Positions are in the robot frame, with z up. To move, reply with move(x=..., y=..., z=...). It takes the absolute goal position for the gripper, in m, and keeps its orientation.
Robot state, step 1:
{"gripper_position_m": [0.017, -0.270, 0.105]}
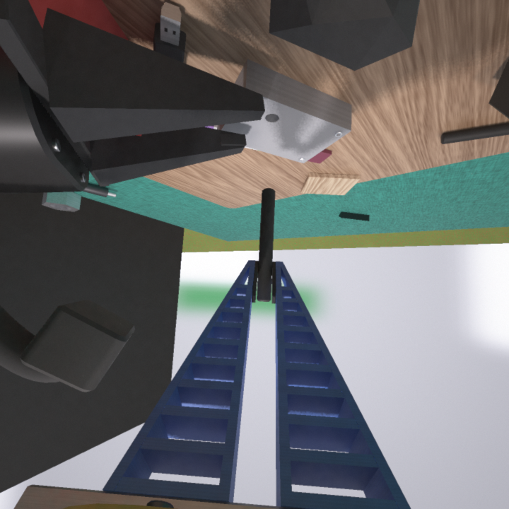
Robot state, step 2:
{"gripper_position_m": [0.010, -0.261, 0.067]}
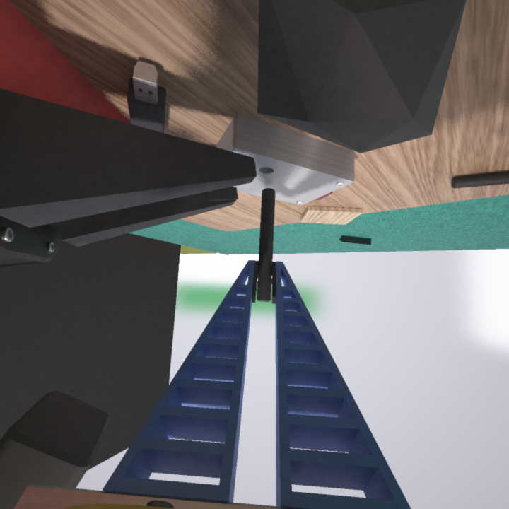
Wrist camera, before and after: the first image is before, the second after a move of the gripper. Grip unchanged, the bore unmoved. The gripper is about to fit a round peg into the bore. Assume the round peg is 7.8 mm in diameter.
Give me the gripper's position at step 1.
[0.017, -0.270, 0.105]
